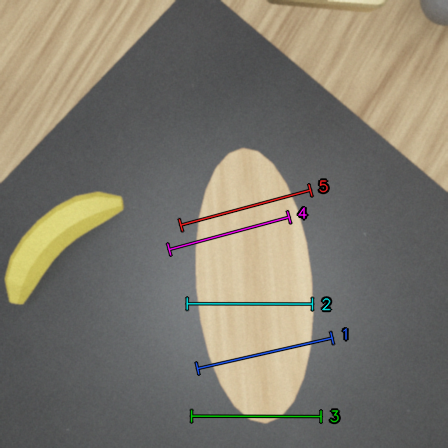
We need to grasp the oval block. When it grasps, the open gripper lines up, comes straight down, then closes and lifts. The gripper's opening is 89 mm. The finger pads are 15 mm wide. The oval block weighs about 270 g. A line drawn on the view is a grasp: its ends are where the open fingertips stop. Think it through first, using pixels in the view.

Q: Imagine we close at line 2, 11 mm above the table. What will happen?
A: Open fingertips: (187, 303) and (312, 304)
Way in: clear.
The fingers overlap it by 29 mm from their tips.
Width at the pads: 75 mm
Once gripped, the pads press on it head-on.
Weight: about 270 g
Center of mass: (252, 282), 15 mm horizontally from the middle of where it's gripped
The pads can hold that.
Answer: It's held firmly, and lifts cleanly.
